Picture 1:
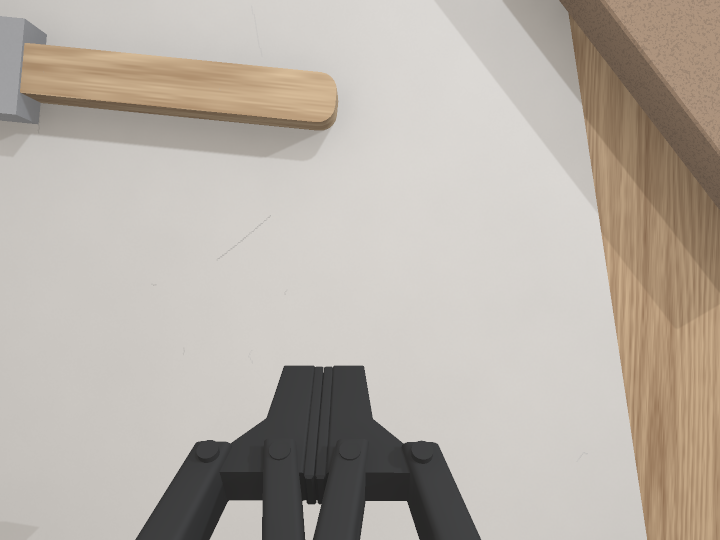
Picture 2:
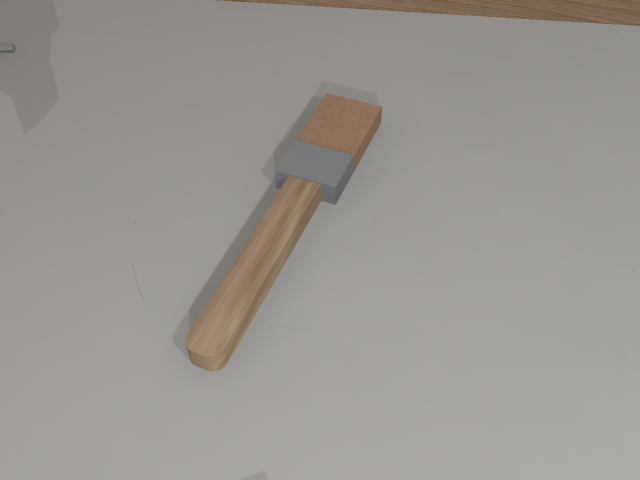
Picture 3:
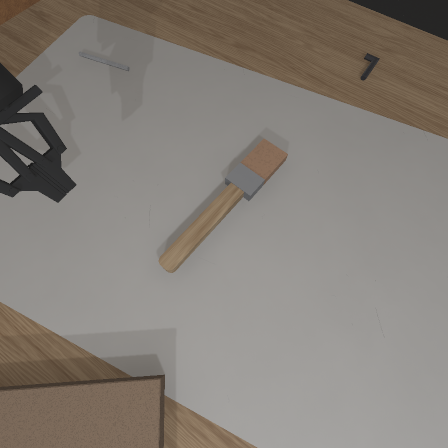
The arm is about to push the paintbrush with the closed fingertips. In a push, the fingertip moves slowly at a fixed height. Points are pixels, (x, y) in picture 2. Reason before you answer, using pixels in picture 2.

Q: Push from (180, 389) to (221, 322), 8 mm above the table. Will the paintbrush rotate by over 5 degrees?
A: Center of mass: (299, 197)
The line of the push goes through the center of mass.
That leaves almost no lever to turn it.
Answer: No.
